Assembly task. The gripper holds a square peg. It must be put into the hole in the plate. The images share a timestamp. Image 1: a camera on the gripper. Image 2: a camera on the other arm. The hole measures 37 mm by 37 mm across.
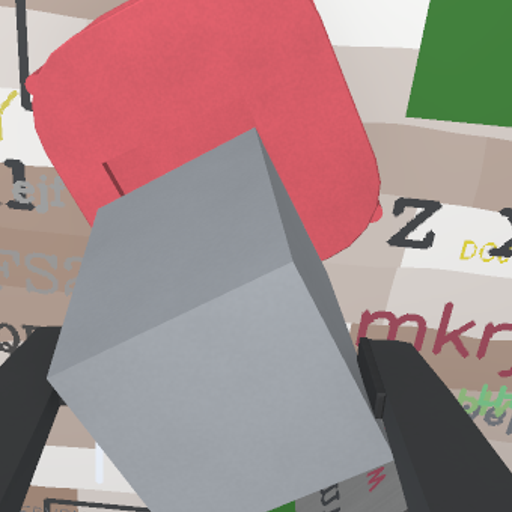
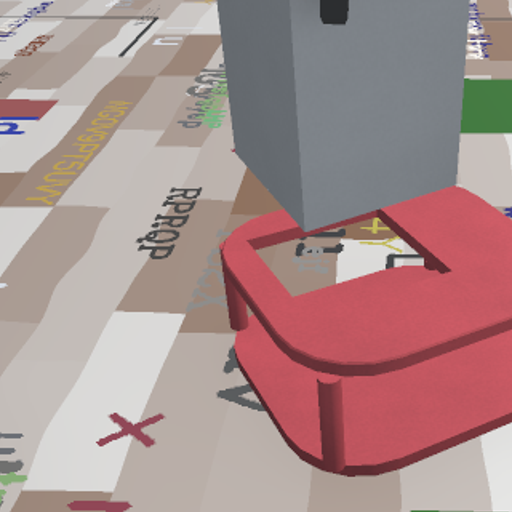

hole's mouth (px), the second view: (346, 255)
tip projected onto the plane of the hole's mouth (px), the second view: (346, 263)
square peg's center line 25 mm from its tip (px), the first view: (220, 297)
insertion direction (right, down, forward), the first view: [0.05, -0.51, 0.86]
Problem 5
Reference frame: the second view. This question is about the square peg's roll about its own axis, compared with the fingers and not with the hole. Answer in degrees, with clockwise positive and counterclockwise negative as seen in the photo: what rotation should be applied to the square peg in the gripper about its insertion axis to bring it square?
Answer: +29°
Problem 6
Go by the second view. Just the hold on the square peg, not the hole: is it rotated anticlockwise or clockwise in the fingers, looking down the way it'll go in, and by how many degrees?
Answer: Anticlockwise, 29°
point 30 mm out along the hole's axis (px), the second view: (342, 139)
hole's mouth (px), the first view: (206, 199)
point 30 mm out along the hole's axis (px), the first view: (196, 252)
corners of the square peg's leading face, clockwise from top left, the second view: (235, 153), (373, 117), (456, 184), (304, 232)
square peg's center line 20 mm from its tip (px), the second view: (340, 83)
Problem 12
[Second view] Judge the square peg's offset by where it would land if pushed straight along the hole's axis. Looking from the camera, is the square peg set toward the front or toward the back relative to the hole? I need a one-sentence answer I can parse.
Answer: It is set toward the front.
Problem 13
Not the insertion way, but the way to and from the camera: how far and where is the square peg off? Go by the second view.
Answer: 3.7 mm too close to the camera
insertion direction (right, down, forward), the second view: [0.01, 0.83, 0.56]
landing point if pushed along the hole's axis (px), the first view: (221, 200)
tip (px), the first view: (216, 242)
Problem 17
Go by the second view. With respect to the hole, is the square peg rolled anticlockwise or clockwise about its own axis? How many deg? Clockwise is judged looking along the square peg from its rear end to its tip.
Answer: 1° anticlockwise
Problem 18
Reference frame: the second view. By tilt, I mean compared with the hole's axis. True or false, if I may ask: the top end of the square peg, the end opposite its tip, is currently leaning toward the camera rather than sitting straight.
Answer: True
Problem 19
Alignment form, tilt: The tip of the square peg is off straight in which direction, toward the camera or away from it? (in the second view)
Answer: The tip is off straight by 5° away from the camera.
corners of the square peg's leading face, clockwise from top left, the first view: (97, 209), (255, 127), (327, 273), (182, 340)
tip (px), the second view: (342, 168)
